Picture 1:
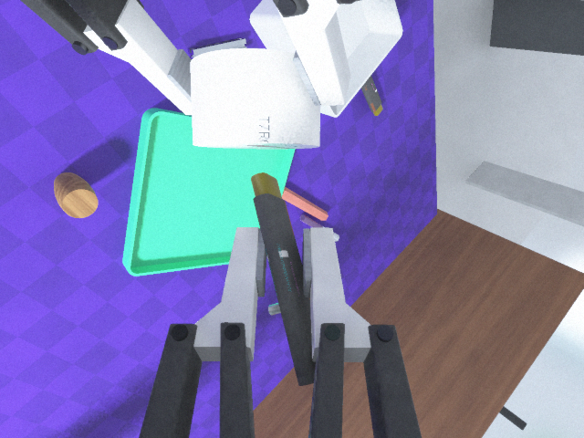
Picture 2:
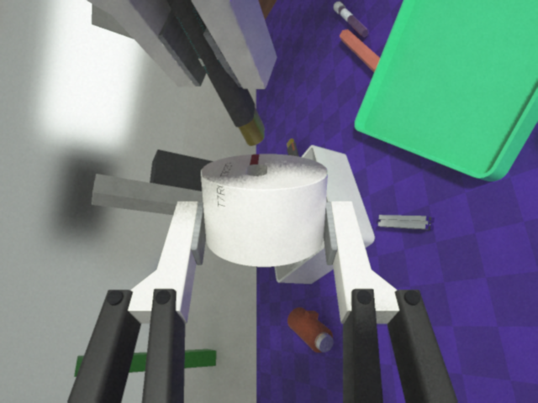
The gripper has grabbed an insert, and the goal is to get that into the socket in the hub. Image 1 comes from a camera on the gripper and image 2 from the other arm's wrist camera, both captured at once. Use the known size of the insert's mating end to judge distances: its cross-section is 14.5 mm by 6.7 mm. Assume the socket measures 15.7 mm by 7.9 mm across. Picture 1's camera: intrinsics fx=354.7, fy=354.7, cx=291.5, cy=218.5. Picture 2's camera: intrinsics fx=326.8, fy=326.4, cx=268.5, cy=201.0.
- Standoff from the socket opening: 12 mm
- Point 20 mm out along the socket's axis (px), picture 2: (256, 115)
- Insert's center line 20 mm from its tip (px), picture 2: (230, 85)
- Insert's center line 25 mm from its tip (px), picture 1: (279, 240)
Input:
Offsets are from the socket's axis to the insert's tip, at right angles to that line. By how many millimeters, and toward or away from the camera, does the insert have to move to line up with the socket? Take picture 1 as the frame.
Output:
2 mm toward the camera.
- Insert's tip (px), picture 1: (264, 178)
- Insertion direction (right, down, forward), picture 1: [0.01, -0.99, -0.15]
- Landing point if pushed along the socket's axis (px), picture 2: (257, 168)
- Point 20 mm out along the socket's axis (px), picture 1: (261, 199)
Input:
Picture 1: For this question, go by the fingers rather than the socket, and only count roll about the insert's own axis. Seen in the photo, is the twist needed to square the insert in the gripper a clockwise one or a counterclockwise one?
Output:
It's a clockwise twist.
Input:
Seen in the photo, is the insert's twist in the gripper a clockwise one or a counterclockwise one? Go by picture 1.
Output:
It's a counterclockwise twist.
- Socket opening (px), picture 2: (256, 169)
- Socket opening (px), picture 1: (261, 146)
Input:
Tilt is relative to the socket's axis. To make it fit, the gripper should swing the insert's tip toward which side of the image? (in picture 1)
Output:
Right
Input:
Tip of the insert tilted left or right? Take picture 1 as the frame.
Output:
Left
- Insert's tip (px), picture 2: (256, 136)
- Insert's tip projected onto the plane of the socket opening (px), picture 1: (263, 146)
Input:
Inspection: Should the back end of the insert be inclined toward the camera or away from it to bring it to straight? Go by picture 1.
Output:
The back end should be inclined 25° away from the camera.
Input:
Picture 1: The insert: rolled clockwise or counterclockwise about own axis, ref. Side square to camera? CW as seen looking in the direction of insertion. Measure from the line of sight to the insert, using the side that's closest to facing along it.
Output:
Counterclockwise
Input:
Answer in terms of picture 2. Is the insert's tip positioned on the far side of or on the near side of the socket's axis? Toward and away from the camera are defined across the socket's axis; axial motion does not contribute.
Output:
Far side
